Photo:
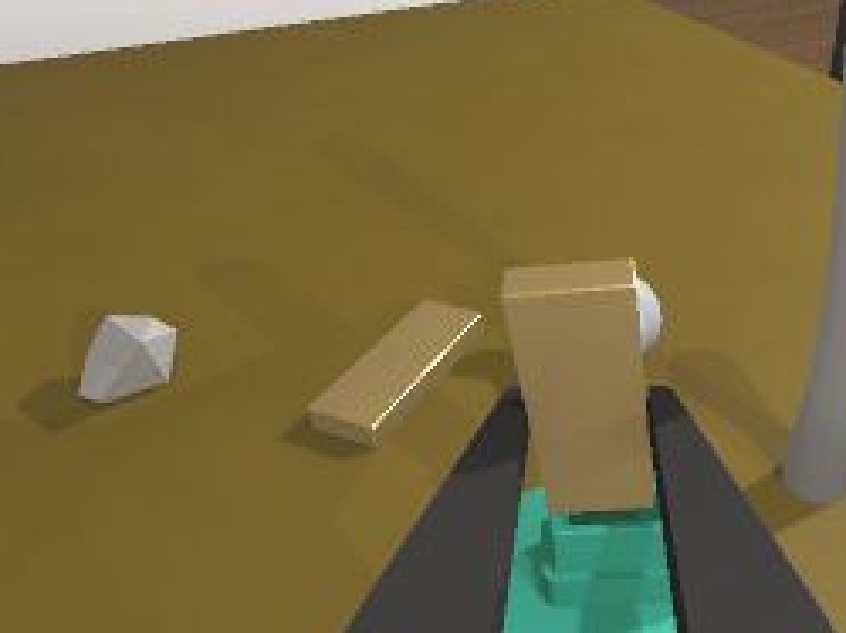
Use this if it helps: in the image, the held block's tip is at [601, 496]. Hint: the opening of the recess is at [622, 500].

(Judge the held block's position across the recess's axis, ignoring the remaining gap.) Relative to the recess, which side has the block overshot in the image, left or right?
Left
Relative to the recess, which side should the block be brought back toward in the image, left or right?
Right
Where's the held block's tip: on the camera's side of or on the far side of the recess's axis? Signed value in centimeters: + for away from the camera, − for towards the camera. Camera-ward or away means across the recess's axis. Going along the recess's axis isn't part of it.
-0.05
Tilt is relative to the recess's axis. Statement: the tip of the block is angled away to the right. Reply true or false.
true
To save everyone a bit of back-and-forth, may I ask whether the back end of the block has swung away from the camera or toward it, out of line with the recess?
Toward
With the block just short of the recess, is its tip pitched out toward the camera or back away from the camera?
Back away from the camera
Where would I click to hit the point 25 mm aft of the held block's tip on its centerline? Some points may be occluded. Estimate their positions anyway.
[588, 412]
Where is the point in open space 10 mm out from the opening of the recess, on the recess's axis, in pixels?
[622, 464]
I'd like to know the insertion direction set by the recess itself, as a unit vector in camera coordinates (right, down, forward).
[0.02, 0.83, 0.56]
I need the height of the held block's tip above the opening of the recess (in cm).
0.14
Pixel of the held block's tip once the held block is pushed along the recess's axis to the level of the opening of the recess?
[601, 501]
